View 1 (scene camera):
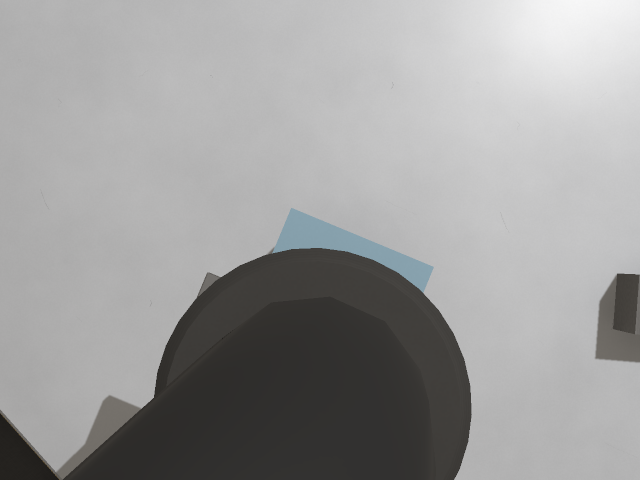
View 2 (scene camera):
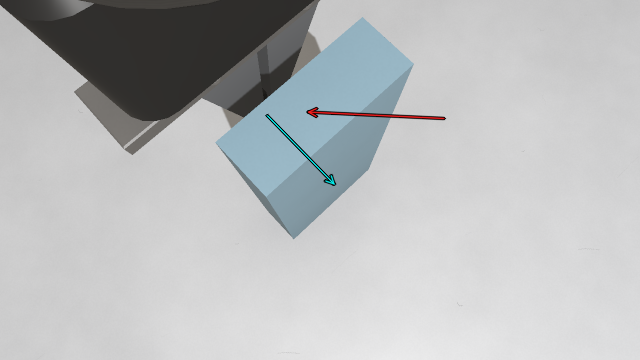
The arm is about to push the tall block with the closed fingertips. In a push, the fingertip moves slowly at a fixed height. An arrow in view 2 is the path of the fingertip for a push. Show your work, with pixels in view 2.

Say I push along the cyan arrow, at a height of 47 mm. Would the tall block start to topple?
Center of mass: (318, 160)
Path: (267, 115) to (333, 183)
The push is 47 mm up, and the edge of the base is 11 mm past the center of mass.
Tipping takes table friction over about 0.2, and most tables have more.
Answer: Yes.
